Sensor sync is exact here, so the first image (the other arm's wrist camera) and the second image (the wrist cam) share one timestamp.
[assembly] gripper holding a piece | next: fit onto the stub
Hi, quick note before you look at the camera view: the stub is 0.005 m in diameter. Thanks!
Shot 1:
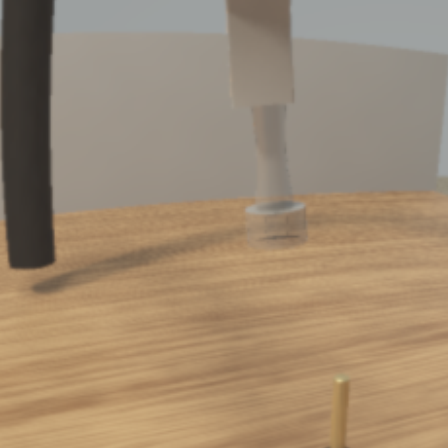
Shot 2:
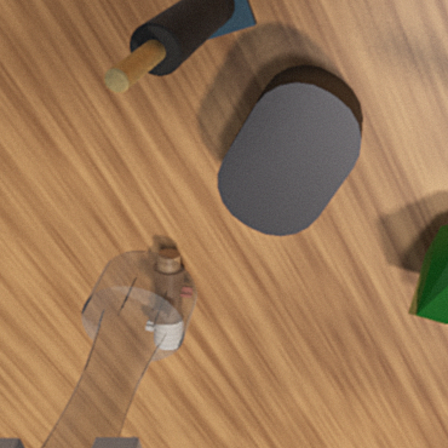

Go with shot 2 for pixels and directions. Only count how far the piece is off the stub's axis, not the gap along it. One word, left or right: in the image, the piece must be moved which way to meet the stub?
left
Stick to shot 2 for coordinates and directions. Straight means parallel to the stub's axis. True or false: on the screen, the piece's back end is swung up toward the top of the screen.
False
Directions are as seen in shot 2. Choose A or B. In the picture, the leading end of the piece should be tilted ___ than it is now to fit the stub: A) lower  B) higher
A
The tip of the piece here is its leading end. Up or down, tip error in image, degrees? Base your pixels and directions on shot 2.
Up 6°
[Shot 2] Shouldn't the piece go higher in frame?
Yes
